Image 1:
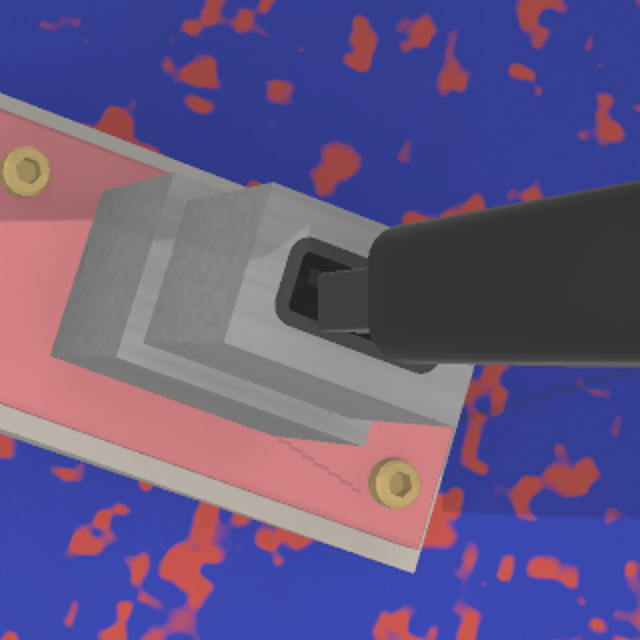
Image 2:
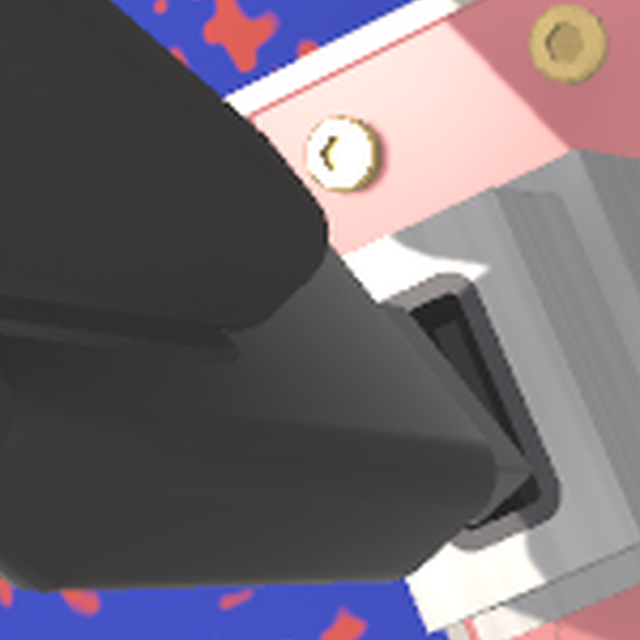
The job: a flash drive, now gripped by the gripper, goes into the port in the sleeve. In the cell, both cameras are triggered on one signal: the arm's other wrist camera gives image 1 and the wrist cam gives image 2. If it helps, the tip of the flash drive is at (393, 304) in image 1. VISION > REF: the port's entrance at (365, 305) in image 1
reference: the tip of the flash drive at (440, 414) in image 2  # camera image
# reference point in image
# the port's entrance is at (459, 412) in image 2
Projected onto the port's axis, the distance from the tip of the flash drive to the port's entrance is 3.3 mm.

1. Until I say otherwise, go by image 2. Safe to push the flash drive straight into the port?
Not yet. Tilt the flash drive's back end 6 degrees down in the image and 3 degrees towards the camera, pivoting on its tip. Roll it 18 degrees clockwise, as seen from its back end. Then push it straight in.
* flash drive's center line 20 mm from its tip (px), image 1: (577, 289)
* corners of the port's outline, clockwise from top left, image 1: (304, 250), (442, 301), (424, 360), (286, 309)
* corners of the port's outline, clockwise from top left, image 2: (376, 326), (454, 289), (544, 499), (465, 534)
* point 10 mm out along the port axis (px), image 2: (397, 421)
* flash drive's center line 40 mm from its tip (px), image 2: (49, 369)
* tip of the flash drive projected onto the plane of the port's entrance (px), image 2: (459, 411)
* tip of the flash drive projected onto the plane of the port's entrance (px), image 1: (364, 305)

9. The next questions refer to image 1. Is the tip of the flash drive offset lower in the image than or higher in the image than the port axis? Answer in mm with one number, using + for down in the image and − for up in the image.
0.0
